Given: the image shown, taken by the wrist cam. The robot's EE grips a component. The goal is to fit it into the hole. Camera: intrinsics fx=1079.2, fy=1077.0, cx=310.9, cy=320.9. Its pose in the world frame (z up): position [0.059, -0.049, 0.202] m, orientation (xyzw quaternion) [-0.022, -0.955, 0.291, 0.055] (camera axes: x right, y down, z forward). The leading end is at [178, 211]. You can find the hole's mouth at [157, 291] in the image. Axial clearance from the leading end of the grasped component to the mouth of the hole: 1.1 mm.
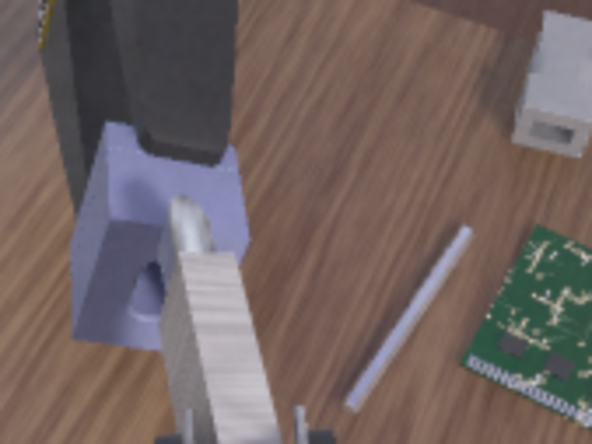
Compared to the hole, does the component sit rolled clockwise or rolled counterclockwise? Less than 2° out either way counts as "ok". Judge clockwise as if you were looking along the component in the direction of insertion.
counterclockwise

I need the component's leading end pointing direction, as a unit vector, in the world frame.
[0.15, -0.99, -0.08]

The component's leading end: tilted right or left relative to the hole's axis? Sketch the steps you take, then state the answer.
Leading end at [178, 211]
30 mm back along its center line: [212, 368]
If it were straight, that would be at [193, 362]
The difference has a component of 18.2 px right
At about 7.42 px/mm, that's 18.2 / 7.42 = 2.5 mm
Its rear end leans asin(2.5 / 30) = 5° that way, so its leading end points left
So: left

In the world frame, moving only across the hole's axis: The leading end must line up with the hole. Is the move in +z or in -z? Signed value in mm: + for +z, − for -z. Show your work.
Move right ≈ -4.3 mm, along [-1.00, -0.07, 0.04]
Move away from the camera ≈ 18.6 mm, along [-0.05, 0.13, -0.99]
z: -4.3 × 0.04 + 18.6 × -0.99 = -18.6 mm
So: -18.6

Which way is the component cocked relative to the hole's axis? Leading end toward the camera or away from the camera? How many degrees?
4° toward

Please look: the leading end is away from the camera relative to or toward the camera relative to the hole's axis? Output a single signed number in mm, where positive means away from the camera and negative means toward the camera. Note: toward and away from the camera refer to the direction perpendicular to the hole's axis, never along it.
-18.6

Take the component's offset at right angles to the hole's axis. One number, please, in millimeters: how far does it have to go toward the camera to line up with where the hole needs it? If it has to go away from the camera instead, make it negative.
-18.6 mm

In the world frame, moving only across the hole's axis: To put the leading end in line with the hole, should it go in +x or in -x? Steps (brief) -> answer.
Move right ≈ -4.3 mm, along [-1.00, -0.07, 0.04]
Move away from the camera ≈ 18.6 mm, along [-0.05, 0.13, -0.99]
x: -4.3 × -1.0 + 18.6 × -0.05 = 3.4 mm
So: +x
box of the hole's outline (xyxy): [130, 262, 185, 319]
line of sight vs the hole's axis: 47°
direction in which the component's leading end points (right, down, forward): [-0.23, -0.77, 0.59]
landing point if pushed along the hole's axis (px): [177, 206]
